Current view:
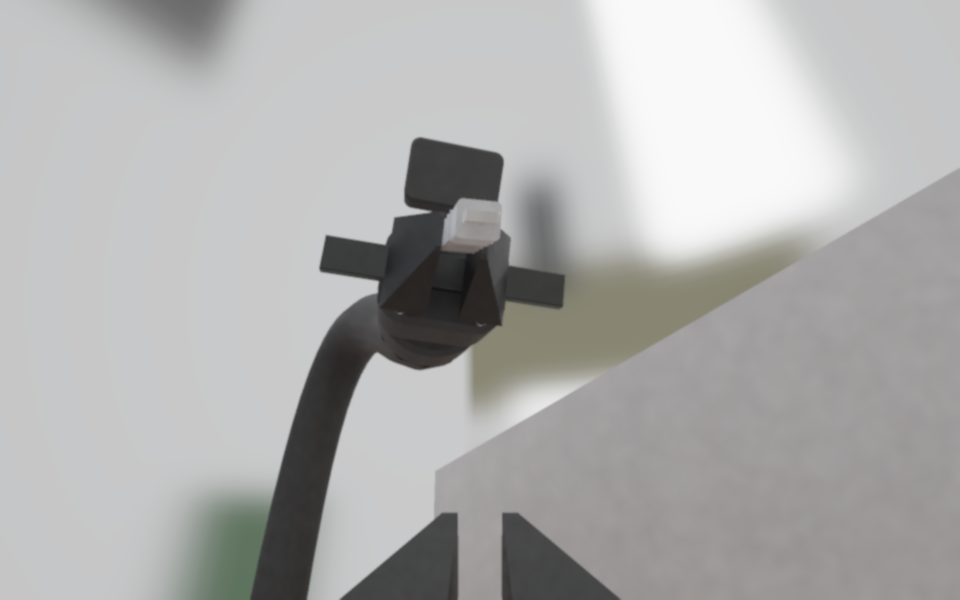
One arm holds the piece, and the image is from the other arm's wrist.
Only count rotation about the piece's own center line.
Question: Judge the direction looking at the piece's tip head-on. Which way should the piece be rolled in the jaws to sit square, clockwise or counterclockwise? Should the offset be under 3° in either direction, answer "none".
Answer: clockwise
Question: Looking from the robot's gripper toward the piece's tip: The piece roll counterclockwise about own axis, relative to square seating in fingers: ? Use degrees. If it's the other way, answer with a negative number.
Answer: -5
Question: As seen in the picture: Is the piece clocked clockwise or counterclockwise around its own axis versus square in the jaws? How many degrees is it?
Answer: 5° counterclockwise
